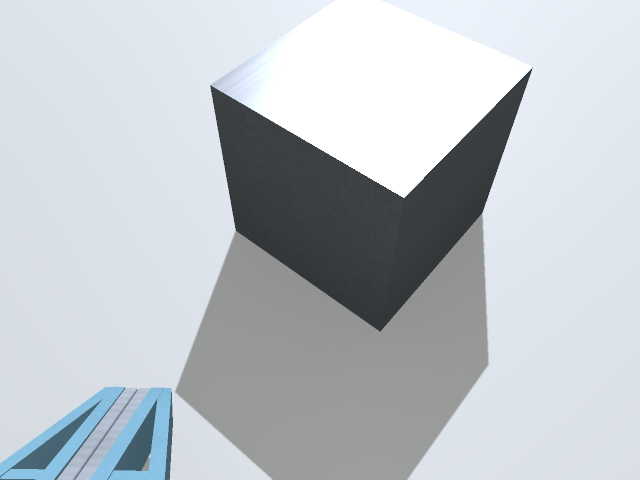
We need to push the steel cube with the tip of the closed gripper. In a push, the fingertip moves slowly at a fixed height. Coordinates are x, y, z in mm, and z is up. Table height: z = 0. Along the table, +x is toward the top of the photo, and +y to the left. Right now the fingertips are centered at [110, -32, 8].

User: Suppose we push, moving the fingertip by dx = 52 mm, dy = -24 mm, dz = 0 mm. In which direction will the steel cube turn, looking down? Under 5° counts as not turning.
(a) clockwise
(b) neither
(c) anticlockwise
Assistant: a

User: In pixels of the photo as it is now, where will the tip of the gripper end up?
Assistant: [275, 206]

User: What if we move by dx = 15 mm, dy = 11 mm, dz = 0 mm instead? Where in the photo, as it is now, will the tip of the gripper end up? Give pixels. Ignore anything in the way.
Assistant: [99, 335]

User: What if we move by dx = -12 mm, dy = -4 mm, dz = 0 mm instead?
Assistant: [148, 467]

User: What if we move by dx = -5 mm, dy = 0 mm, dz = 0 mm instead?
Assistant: [135, 428]

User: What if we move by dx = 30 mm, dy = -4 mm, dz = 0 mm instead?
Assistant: [182, 277]
